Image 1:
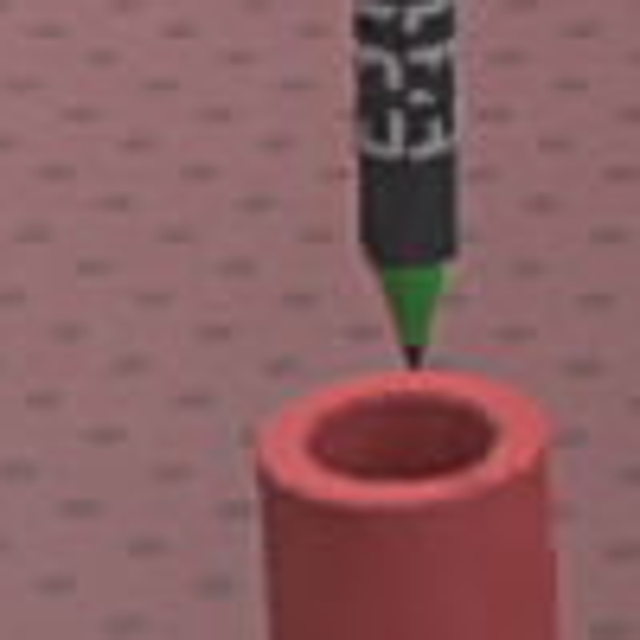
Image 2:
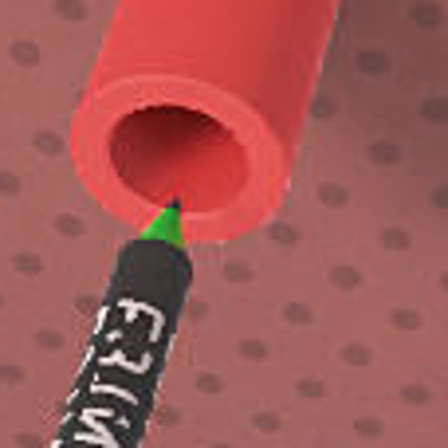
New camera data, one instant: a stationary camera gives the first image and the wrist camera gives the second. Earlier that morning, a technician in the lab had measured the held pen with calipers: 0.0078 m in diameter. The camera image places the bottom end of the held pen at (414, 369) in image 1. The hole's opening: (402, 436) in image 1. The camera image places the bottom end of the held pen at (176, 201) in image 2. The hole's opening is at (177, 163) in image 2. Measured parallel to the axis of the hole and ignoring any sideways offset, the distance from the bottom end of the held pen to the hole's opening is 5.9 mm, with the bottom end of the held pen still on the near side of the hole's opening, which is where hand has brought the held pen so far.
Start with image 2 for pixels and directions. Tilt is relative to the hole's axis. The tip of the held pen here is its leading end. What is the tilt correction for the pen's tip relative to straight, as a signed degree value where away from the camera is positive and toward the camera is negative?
-3°
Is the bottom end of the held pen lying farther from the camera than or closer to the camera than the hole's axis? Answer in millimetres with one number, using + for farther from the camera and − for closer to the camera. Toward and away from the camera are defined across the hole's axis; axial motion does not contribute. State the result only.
-0.6
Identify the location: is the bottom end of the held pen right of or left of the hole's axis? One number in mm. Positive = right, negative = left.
1.1
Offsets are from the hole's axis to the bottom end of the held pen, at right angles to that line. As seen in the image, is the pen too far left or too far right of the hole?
Too far right
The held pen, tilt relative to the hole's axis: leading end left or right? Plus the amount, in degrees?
0°
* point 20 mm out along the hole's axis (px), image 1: (388, 205)
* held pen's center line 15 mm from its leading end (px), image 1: (408, 191)
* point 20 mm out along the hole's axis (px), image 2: (133, 298)
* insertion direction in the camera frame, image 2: [0.18, -0.69, 0.70]
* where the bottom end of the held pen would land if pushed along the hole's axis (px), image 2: (188, 163)
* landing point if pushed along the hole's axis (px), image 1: (417, 435)
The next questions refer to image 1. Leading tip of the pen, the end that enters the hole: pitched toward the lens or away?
Toward the lens
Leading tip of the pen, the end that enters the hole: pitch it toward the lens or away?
Away
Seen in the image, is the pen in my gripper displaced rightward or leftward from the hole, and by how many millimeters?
Rightward, 1.2 mm
